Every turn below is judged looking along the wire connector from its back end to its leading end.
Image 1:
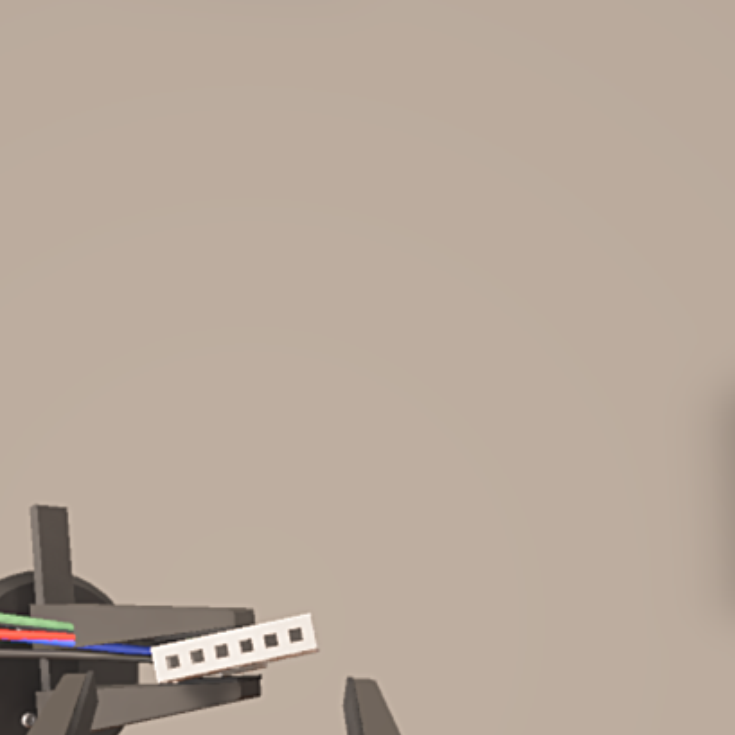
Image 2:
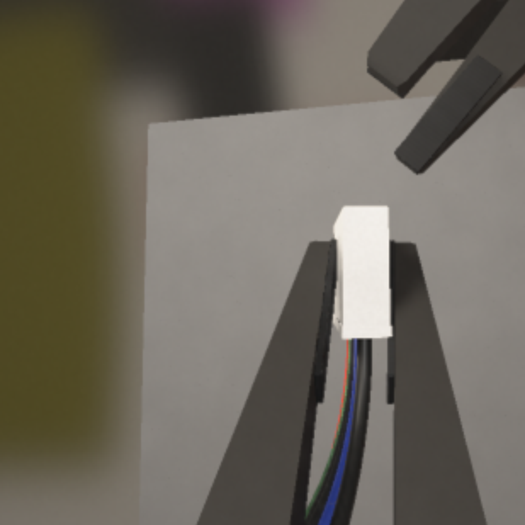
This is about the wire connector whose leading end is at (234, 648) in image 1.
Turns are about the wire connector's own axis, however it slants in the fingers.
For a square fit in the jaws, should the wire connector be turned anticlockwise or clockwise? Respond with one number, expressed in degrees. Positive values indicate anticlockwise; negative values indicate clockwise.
+7
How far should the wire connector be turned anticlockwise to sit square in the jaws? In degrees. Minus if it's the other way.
+7
